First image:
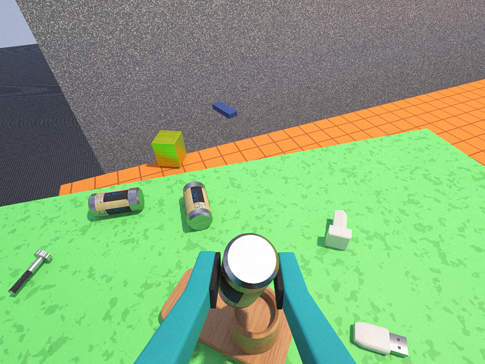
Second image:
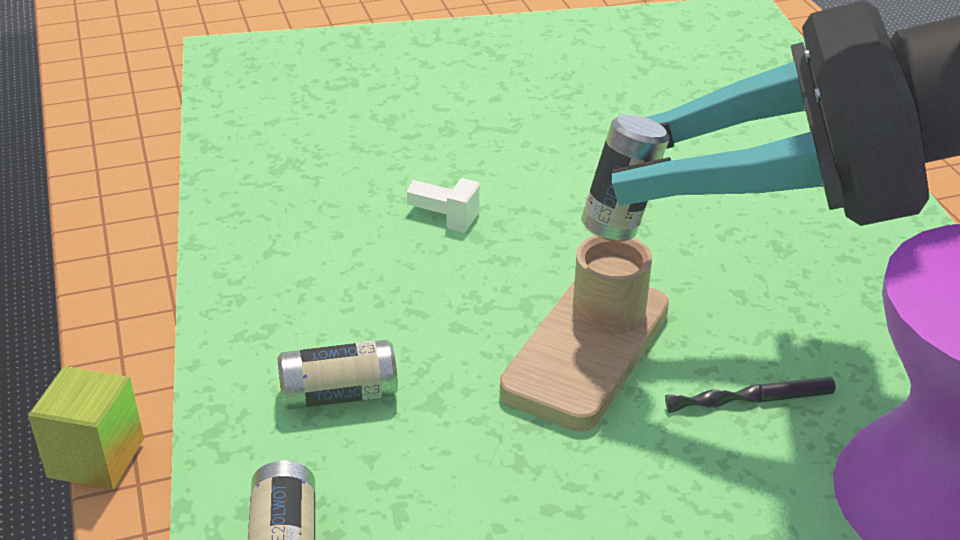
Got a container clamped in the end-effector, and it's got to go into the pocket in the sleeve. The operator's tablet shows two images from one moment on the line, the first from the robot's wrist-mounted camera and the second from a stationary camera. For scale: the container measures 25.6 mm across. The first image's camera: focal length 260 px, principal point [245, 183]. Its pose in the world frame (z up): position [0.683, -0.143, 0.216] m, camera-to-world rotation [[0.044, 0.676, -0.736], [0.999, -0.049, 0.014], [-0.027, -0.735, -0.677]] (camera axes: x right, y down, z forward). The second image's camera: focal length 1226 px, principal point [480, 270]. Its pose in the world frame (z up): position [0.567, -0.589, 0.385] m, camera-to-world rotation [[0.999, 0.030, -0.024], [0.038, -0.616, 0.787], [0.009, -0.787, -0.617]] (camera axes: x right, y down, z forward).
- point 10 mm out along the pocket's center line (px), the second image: [615, 237]
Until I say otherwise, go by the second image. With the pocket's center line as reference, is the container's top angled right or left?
right
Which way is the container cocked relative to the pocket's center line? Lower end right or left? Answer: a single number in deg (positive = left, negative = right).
11.8
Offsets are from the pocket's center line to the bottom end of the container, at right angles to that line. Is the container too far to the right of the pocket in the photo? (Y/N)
N
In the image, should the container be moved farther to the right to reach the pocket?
Yes
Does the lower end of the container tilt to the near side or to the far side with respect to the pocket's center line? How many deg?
near side, 10.3°
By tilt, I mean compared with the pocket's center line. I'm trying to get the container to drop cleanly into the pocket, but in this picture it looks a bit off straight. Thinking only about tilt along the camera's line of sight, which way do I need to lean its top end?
Toward the camera
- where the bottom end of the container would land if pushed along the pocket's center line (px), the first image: [240, 301]
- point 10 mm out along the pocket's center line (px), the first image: [254, 301]
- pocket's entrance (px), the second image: [614, 255]
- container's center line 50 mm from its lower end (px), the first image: [251, 258]
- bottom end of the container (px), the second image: [607, 229]
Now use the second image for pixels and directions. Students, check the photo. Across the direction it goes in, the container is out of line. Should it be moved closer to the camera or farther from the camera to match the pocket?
Farther
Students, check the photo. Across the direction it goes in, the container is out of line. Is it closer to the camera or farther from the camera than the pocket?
Closer
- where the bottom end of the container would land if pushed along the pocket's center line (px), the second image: [604, 267]
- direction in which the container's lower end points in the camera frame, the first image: [-0.14, 0.57, 0.81]
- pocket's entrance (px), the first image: [254, 308]
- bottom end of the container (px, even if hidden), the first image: [238, 286]
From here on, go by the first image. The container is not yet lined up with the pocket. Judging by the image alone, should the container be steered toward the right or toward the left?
Toward the right
